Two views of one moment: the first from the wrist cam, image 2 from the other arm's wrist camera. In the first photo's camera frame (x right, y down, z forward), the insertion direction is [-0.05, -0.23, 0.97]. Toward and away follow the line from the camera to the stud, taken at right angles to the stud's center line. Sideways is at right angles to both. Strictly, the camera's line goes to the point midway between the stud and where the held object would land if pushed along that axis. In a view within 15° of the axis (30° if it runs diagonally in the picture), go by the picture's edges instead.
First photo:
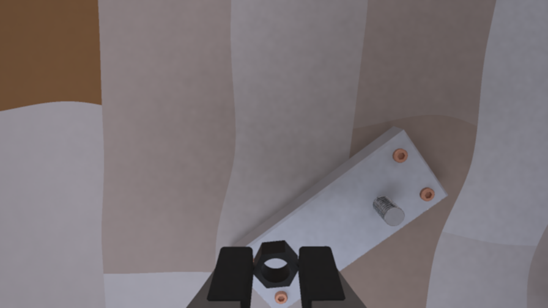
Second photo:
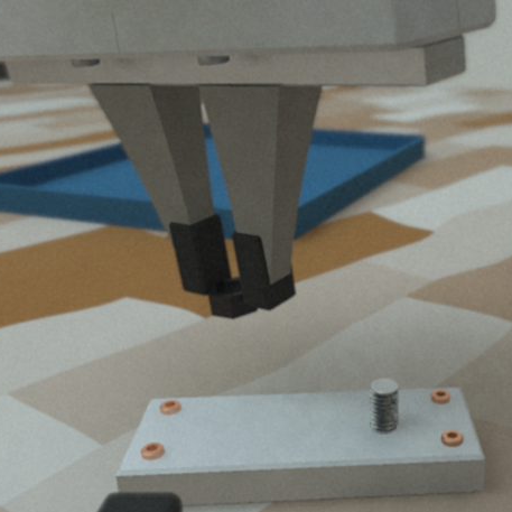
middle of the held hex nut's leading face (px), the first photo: (275, 256)
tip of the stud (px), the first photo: (394, 217)
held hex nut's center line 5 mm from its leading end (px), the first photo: (275, 270)
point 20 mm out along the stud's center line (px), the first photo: (434, 256)
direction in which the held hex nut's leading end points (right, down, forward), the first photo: [0.00, -0.31, 0.95]
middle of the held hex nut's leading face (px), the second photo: (236, 308)
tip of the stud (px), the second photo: (384, 385)
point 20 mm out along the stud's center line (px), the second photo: (383, 291)
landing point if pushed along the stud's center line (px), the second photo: (240, 351)
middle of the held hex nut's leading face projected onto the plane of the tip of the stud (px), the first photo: (273, 236)
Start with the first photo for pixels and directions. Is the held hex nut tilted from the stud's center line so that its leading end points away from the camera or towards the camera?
towards
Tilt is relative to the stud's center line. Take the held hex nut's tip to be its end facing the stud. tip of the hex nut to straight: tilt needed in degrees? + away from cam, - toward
+3.1°
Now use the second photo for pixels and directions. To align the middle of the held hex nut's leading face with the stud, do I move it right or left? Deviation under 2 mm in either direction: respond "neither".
right
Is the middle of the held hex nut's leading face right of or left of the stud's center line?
left
